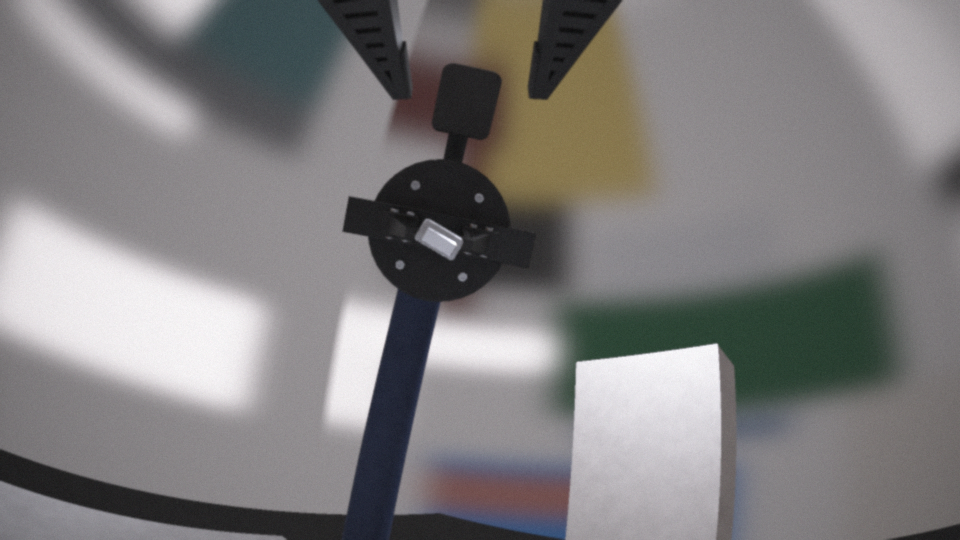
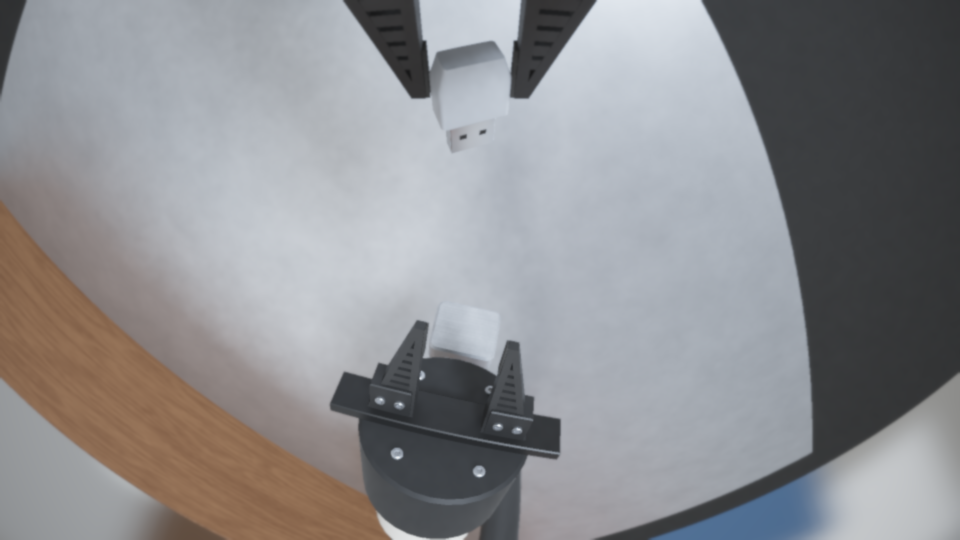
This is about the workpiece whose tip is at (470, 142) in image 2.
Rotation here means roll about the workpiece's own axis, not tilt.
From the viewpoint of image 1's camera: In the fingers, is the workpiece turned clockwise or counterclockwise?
clockwise
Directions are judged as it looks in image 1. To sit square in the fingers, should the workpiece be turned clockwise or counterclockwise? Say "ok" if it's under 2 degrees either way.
counterclockwise
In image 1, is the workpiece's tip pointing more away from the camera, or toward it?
toward
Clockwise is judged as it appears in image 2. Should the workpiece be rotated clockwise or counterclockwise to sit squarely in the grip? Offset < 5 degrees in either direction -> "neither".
clockwise
